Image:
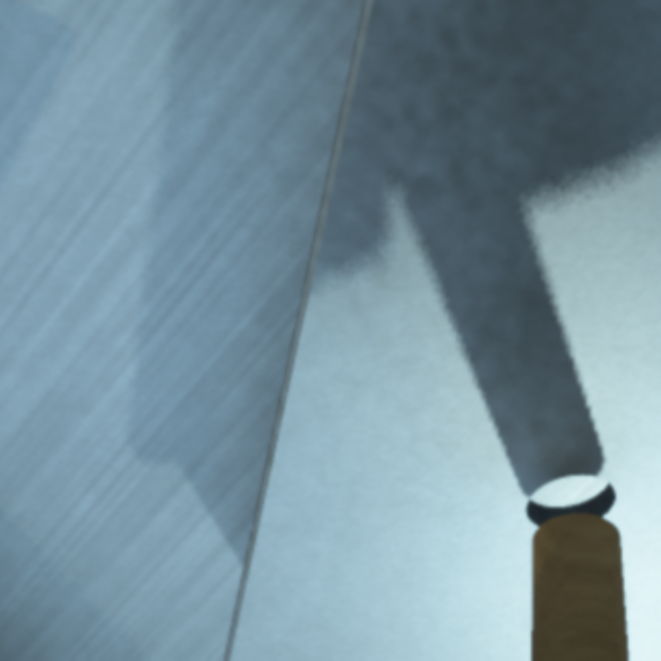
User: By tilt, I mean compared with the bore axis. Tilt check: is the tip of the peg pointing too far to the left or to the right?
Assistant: right

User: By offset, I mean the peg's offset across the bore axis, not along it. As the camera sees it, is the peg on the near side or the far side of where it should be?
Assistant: the far side

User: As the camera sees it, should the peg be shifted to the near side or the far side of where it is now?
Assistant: the near side
